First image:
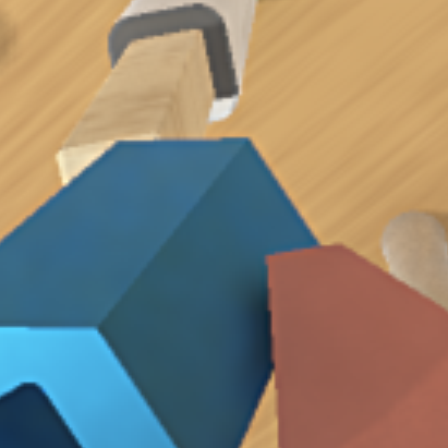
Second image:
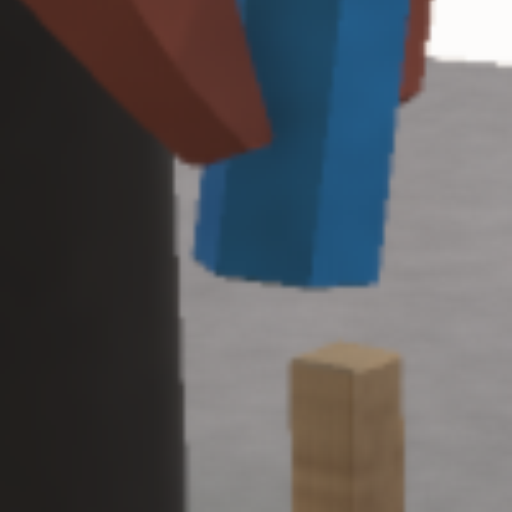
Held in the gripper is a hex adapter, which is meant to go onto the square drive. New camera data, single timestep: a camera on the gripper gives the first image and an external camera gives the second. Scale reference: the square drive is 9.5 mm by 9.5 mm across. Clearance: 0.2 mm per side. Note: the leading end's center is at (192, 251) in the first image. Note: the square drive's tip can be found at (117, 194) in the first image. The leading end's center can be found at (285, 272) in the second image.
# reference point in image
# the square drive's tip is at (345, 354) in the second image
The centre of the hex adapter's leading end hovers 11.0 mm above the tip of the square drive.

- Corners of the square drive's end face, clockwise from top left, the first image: (62, 157), (153, 141), (172, 230), (82, 245)
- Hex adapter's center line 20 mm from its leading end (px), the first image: (123, 347)
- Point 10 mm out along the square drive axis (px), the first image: (102, 229)
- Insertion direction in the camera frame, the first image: [0.08, -0.18, 0.98]
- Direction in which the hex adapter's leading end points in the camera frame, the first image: [0.24, -0.17, 0.95]
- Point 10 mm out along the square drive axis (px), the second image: (344, 270)
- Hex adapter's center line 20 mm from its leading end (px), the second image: (304, 98)
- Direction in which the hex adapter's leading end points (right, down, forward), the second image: [-0.13, 0.99, 0.10]
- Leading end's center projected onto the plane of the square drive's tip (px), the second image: (286, 365)
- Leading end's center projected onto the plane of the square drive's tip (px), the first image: (201, 210)
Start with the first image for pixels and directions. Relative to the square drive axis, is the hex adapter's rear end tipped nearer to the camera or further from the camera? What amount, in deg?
3° further
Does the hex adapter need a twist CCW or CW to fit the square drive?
It needs a 23° twist CW.
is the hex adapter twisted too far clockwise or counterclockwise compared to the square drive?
counterclockwise
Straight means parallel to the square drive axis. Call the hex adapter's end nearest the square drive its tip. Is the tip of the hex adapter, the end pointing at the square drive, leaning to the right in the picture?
Yes
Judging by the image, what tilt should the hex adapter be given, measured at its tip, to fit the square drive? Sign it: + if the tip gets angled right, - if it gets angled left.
-9°
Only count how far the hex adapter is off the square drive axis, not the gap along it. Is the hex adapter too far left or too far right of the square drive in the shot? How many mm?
Right, 8 mm
